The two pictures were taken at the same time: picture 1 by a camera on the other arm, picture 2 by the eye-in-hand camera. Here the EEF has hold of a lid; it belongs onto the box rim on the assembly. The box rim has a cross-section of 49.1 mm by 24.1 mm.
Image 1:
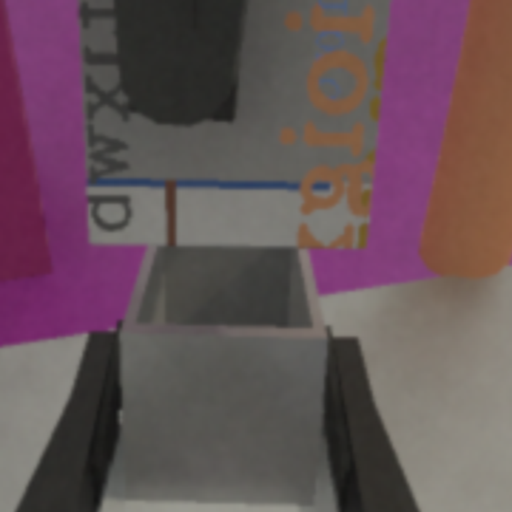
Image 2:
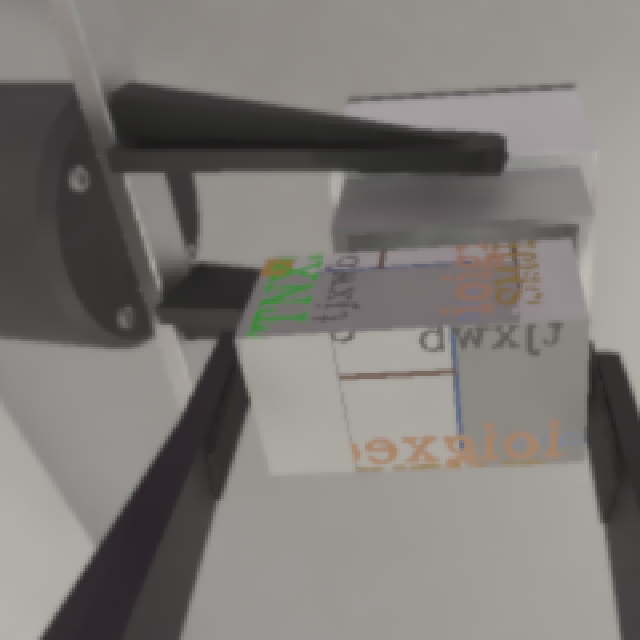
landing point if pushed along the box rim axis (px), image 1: [224, 284]
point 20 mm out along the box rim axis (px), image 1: [230, 122]

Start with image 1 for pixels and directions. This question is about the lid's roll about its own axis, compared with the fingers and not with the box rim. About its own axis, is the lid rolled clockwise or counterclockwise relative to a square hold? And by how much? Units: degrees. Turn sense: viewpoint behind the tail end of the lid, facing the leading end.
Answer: 8° counterclockwise
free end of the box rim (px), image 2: [463, 279]
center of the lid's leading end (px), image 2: [423, 316]

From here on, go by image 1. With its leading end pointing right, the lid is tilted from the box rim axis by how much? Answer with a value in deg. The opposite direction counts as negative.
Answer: 0
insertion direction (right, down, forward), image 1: [-0.03, 0.90, 0.44]
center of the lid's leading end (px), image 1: [226, 184]
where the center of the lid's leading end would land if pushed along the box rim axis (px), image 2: [426, 279]
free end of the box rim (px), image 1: [226, 267]
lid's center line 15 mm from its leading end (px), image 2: [419, 363]

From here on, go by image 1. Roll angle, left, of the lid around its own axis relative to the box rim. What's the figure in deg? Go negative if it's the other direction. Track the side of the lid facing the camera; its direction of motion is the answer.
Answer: -1
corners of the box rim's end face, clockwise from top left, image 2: [330, 228], [595, 215], [587, 326], [346, 336]

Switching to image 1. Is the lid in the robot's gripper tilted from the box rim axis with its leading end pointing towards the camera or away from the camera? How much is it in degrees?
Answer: 0°
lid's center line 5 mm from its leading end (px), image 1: [227, 144]

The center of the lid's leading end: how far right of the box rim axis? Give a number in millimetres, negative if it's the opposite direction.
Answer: -0.3
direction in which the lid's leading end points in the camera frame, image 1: [-0.02, 0.90, 0.44]

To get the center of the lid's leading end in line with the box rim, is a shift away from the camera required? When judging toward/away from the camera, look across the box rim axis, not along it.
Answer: yes
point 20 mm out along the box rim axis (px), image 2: [463, 335]
